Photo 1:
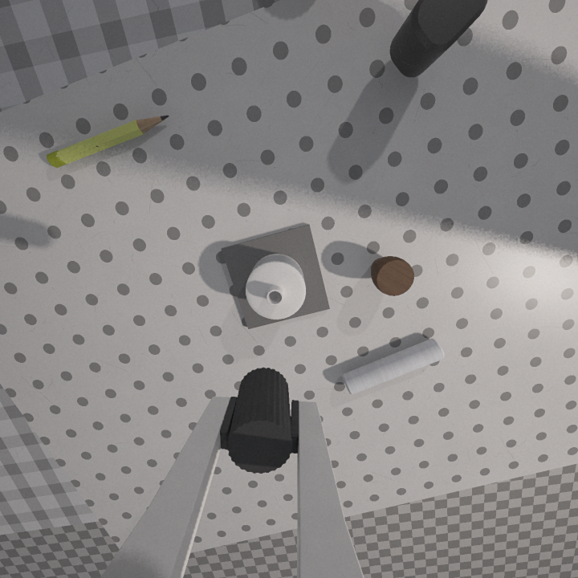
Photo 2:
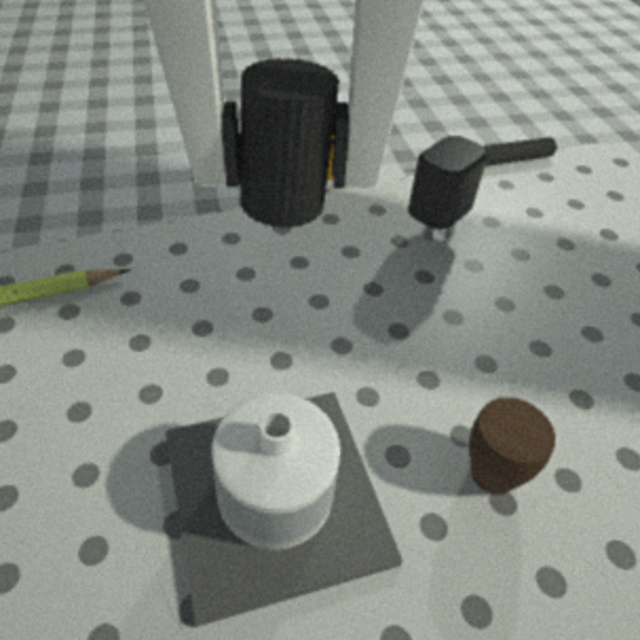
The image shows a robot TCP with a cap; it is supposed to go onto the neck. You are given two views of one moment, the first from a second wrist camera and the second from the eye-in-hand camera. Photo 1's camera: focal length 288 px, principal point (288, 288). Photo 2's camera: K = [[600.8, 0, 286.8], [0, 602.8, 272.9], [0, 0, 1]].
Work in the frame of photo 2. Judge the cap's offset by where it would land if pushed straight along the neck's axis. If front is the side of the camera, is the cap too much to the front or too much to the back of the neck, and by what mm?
Too much to the front, 3.8 mm.
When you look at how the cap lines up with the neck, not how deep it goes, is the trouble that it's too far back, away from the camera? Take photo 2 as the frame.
No
